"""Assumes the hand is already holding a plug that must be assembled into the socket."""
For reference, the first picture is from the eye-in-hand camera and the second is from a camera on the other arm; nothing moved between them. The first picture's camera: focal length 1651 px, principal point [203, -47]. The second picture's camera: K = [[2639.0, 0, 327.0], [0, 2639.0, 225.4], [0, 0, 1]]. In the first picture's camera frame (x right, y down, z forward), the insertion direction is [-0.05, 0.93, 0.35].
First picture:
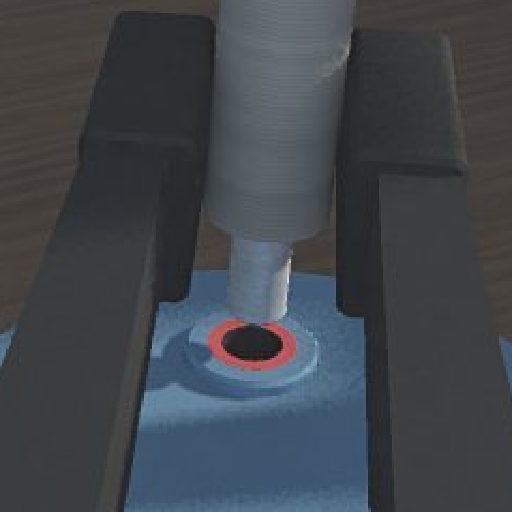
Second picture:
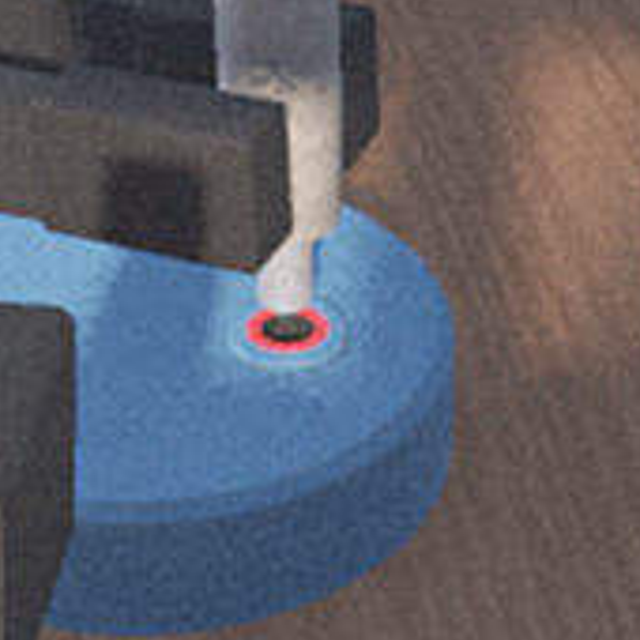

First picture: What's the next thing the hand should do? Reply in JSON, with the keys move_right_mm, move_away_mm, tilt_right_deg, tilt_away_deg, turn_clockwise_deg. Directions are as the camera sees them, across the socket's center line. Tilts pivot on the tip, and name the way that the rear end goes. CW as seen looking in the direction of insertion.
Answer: {"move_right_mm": -0.1, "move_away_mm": 0.1, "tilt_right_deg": -2, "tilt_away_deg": 0, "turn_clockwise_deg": 0}
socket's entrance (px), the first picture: [251, 343]
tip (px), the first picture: [254, 314]
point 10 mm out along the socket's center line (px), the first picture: [258, 249]
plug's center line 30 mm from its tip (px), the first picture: [286, 14]
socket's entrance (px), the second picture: [287, 328]
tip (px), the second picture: [285, 302]
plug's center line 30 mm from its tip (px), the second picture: [278, 44]
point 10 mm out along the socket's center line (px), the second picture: [286, 245]
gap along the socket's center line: 3.2 mm
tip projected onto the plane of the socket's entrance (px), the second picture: [286, 328]
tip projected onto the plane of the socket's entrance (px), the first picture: [252, 344]

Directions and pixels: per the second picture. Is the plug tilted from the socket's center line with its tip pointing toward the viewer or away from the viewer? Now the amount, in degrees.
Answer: away, 2 deg

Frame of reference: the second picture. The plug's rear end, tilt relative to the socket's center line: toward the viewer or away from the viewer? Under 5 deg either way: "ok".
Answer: ok
